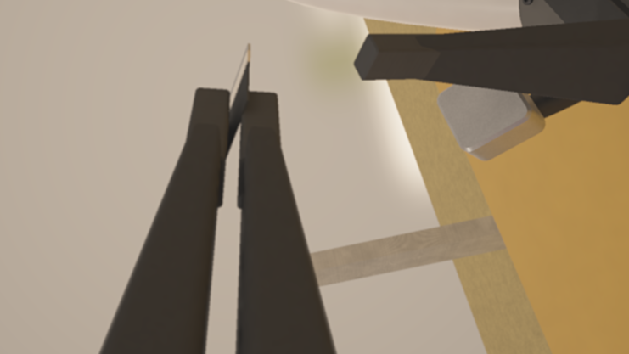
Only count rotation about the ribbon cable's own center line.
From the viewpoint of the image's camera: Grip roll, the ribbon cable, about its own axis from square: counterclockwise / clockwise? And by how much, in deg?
14.5° clockwise

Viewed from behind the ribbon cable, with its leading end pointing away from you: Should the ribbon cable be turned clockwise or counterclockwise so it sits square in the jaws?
counterclockwise

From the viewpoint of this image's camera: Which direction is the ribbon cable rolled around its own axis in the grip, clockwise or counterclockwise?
clockwise

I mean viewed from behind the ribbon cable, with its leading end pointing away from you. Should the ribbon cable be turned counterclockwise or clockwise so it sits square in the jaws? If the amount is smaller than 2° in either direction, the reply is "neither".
counterclockwise
